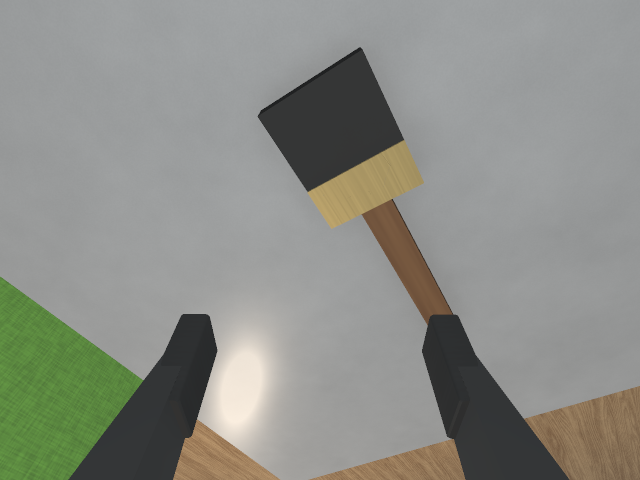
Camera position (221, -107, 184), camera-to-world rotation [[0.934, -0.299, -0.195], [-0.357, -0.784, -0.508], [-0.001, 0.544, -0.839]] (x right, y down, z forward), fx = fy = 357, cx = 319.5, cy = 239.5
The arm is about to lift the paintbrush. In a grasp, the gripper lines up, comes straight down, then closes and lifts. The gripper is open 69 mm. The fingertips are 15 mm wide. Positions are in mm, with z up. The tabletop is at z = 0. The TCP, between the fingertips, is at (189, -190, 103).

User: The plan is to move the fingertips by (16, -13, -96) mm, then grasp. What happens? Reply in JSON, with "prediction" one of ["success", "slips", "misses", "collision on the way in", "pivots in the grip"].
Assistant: {"prediction": "success"}

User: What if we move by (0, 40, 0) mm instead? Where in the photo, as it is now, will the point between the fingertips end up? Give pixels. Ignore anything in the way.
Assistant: (267, 238)

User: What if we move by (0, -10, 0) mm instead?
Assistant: (330, 352)
